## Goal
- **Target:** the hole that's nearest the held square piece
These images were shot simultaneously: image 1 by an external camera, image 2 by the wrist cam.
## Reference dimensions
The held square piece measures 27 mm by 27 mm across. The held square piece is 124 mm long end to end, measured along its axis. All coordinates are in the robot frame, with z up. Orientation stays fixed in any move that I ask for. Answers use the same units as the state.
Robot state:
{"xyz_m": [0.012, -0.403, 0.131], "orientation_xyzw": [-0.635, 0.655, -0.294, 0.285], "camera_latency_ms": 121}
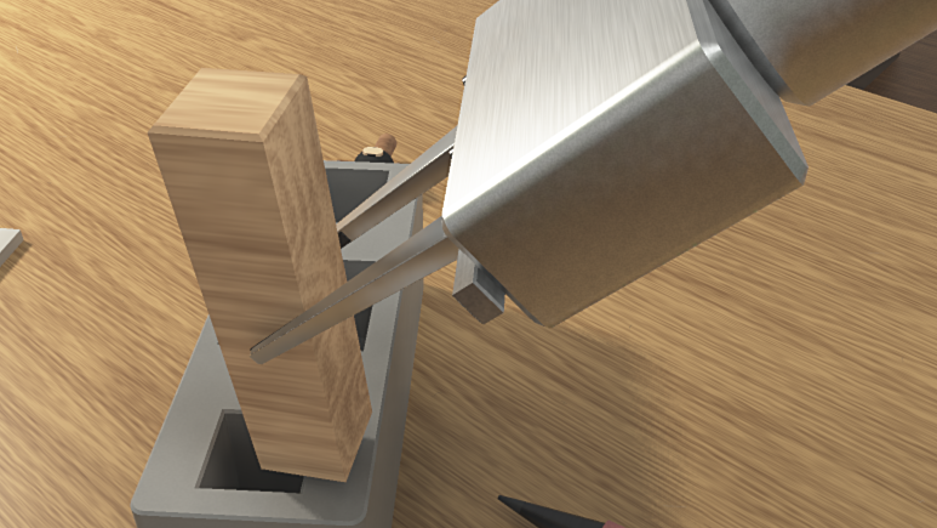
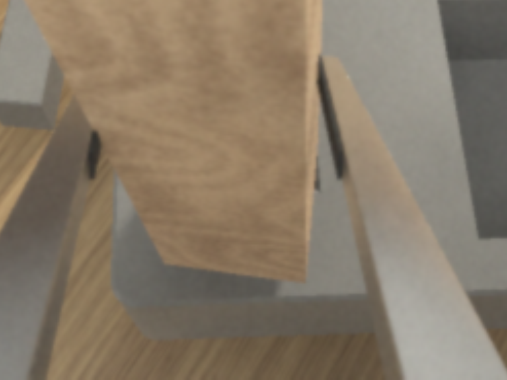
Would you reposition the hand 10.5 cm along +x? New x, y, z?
[0.117, -0.403, 0.131]

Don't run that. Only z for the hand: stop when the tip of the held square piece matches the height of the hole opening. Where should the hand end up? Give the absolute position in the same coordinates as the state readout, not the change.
[0.012, -0.403, 0.127]
